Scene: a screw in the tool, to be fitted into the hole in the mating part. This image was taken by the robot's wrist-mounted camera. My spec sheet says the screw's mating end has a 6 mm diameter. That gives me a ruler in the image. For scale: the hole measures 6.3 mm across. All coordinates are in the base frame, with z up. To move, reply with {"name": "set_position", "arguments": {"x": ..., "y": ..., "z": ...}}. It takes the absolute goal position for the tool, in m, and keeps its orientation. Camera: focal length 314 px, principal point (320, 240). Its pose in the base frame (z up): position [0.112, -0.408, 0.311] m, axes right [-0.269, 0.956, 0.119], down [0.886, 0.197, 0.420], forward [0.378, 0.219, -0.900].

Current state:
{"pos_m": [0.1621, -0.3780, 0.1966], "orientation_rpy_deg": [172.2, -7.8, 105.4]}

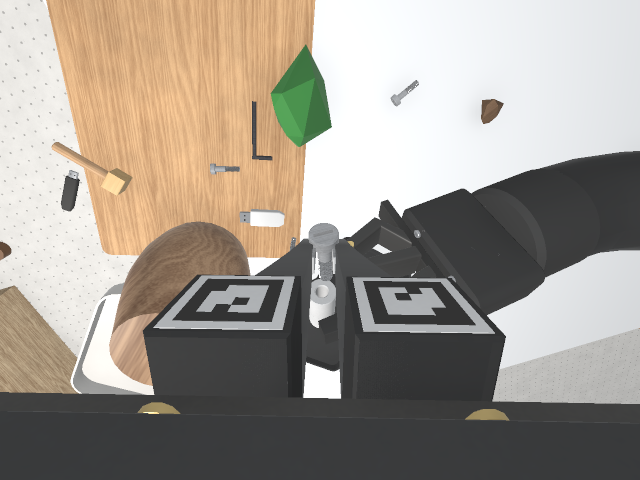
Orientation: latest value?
[172.2, -7.8, 105.4]
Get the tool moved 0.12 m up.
{"name": "set_position", "arguments": {"x": 0.1621, "y": -0.3780, "z": 0.3166}}
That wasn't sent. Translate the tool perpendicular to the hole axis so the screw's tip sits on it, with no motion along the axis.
{"name": "set_position", "arguments": {"x": 0.1613, "y": -0.3797, "z": 0.1942}}
